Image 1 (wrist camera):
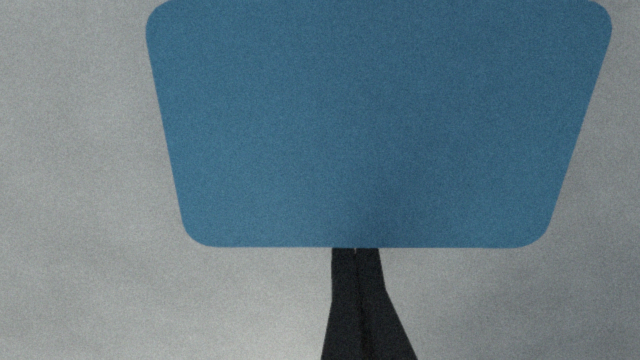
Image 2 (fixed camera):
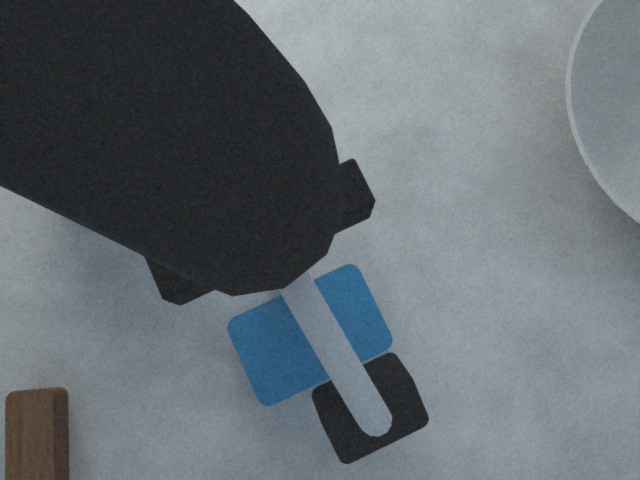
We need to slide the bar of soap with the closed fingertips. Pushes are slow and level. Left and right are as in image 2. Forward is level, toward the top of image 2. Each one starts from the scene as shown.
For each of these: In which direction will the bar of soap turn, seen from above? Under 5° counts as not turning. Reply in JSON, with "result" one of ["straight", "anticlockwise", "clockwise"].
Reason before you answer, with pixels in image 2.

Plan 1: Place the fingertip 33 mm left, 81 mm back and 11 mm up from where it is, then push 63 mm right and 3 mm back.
Center of mass: (310, 334)
Path: (218, 397) to (326, 402)
Looking along the push, its line passes 39 mm right of the center of mass.
Pushing on the right turns it counterclockwise.
Answer: {"result": "anticlockwise"}

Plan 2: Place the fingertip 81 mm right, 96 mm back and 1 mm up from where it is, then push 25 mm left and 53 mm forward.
Center of mass: (310, 334)
Path: (409, 420) to (366, 330)
Looking along the push, its line passes 32 mm right of the center of mass.
Pushing on the right turns it counterclockwise.
Answer: {"result": "anticlockwise"}

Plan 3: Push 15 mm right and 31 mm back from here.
Center of mass: (310, 334)
Path: (276, 262) to (299, 312)
The line of the push goes through the center of mass.
That leaves almost no lever to turn it.
Answer: {"result": "straight"}
